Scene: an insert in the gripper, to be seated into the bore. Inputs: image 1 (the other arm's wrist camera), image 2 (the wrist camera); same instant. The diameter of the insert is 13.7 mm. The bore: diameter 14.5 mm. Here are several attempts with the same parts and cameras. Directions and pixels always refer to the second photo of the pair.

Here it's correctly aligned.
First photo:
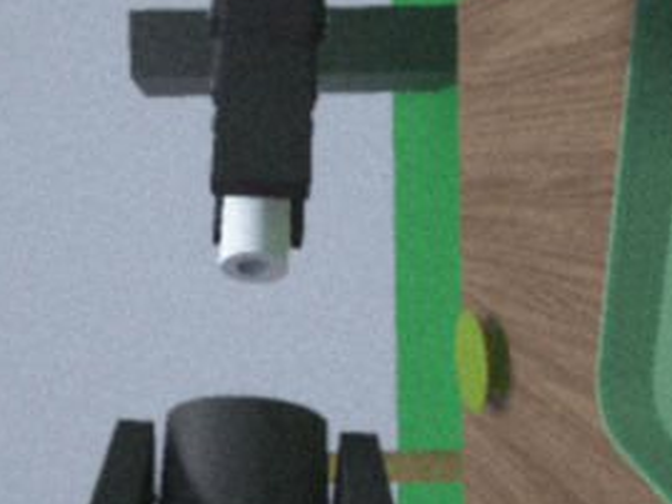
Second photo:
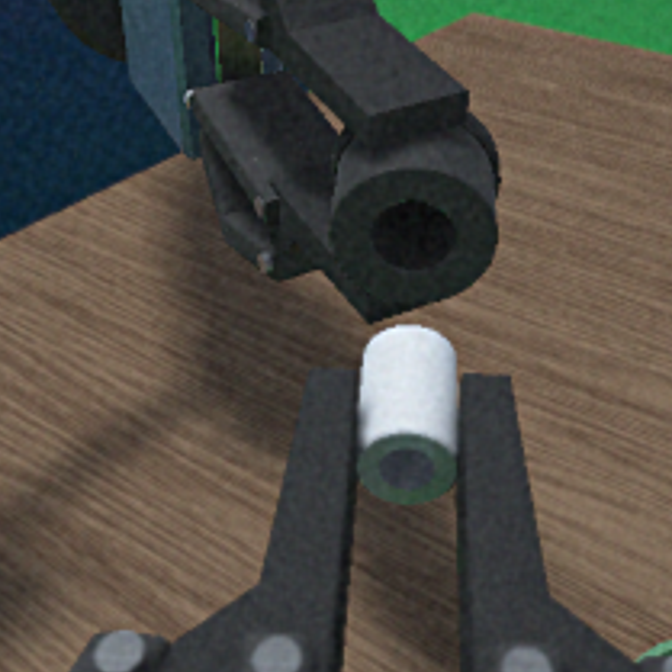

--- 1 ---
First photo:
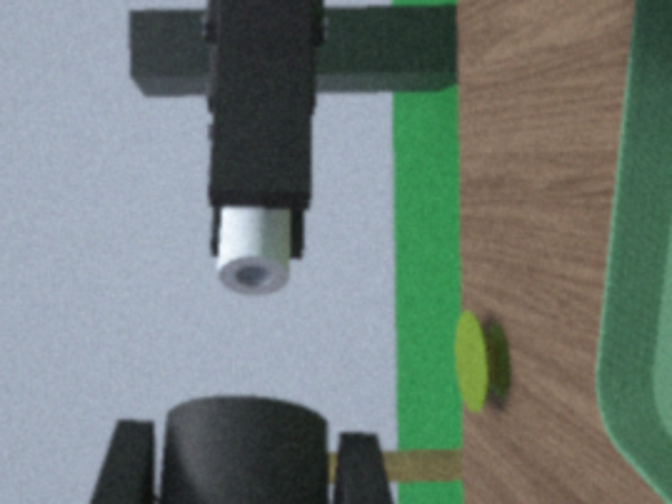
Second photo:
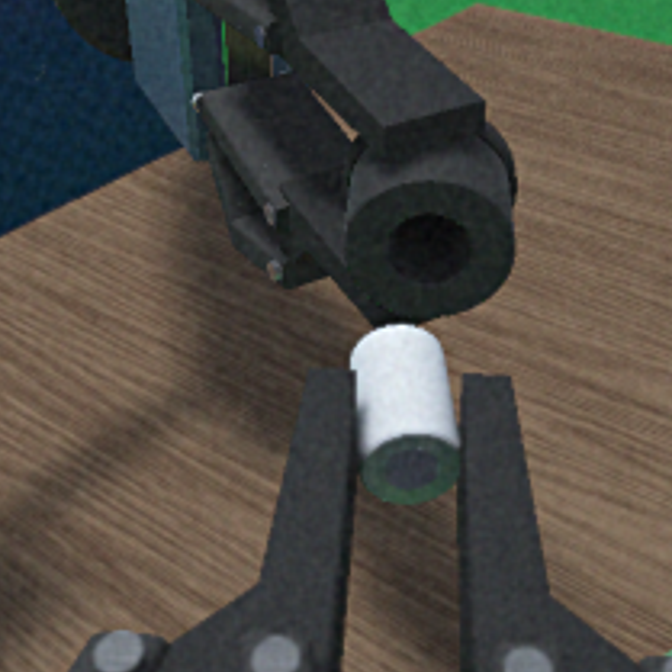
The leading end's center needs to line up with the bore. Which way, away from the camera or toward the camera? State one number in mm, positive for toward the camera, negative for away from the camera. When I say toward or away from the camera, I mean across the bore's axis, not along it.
0.0
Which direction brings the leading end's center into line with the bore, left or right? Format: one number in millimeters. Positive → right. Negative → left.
4.6
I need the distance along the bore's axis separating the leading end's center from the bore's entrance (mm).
27.0 mm

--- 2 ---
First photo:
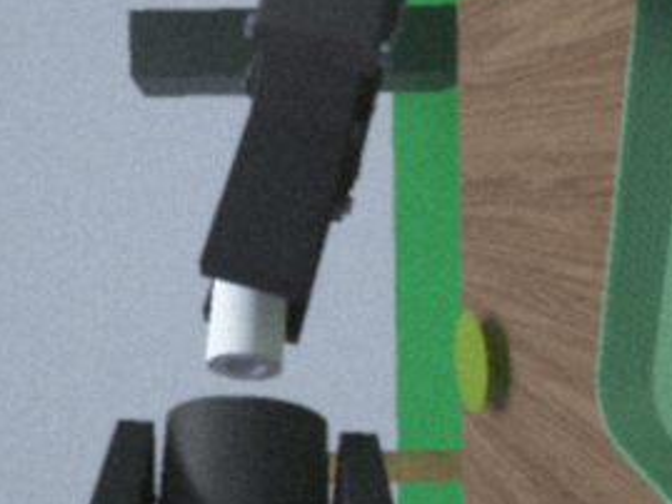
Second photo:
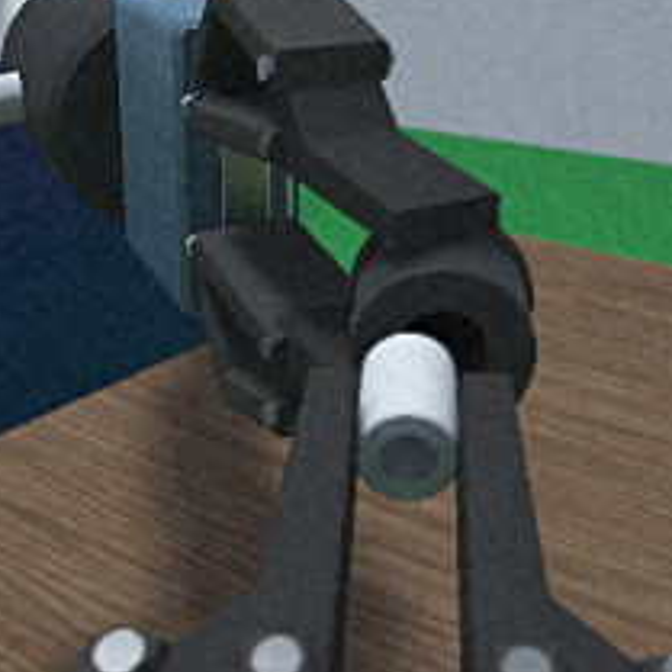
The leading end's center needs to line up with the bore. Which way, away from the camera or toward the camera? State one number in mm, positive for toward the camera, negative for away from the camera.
-1.2
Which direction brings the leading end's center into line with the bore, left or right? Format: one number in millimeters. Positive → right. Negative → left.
5.1
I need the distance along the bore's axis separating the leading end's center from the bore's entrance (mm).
8.3 mm

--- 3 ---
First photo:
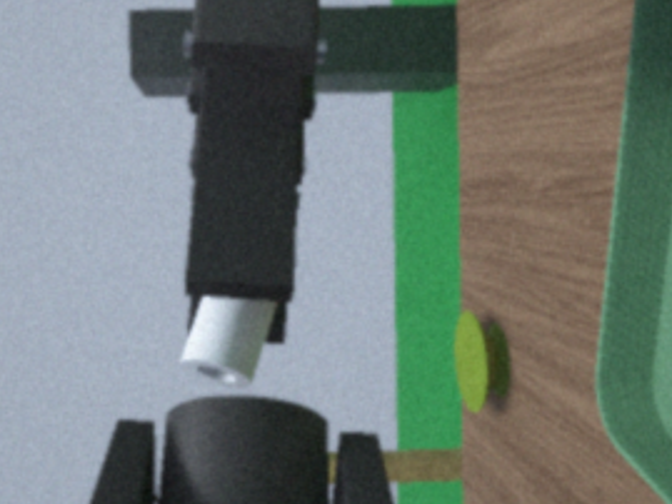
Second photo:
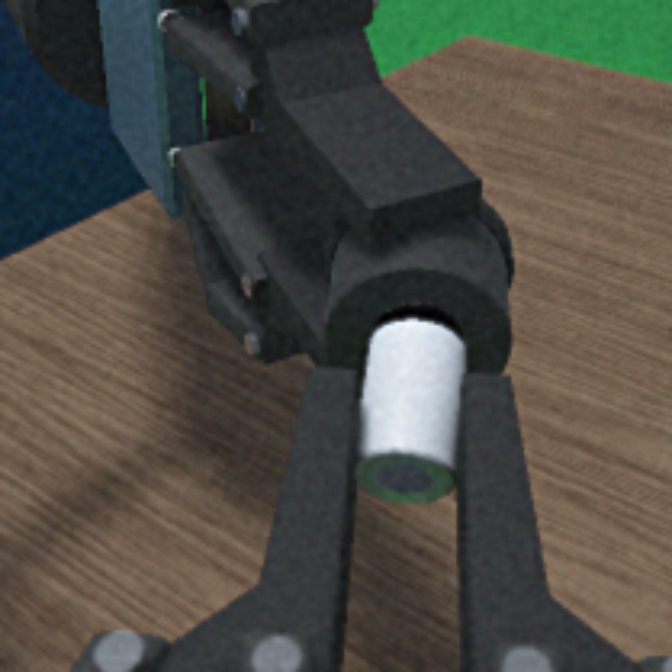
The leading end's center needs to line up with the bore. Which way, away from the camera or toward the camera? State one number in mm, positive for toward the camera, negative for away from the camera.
-6.2
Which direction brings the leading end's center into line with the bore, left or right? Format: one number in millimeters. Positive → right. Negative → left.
0.0
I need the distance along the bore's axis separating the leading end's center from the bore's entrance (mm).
8.6 mm
